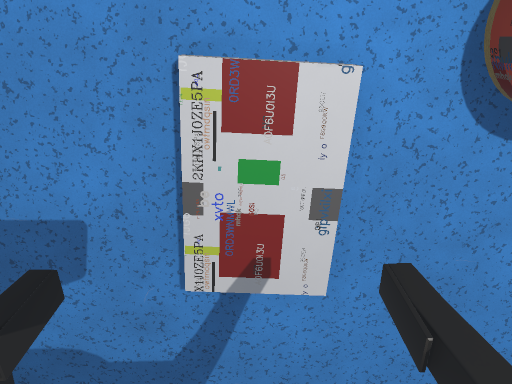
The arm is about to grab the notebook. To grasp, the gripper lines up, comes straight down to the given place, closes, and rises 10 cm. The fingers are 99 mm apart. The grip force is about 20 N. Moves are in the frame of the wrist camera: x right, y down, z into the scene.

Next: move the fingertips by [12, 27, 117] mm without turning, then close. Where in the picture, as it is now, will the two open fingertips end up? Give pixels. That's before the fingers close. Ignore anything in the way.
[180, 279] and [335, 276]

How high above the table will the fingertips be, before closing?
4 mm

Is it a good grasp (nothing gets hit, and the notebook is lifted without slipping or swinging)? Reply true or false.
true
